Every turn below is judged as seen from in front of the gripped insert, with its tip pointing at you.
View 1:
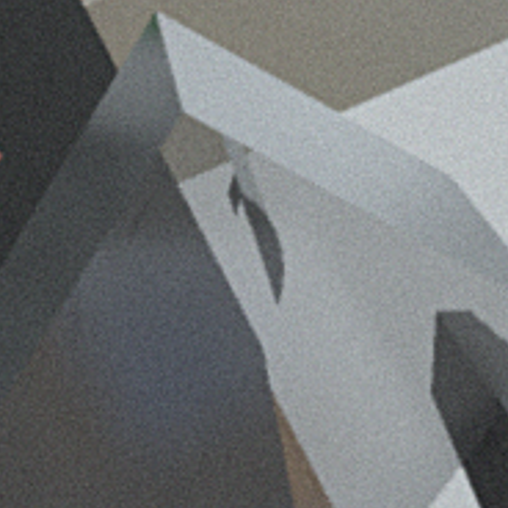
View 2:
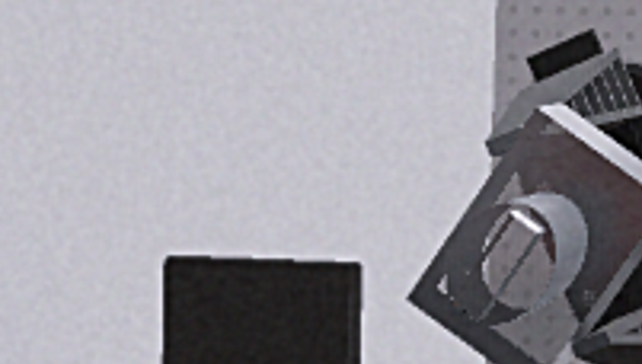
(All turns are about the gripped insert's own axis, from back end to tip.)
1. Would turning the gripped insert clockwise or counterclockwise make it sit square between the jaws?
clockwise
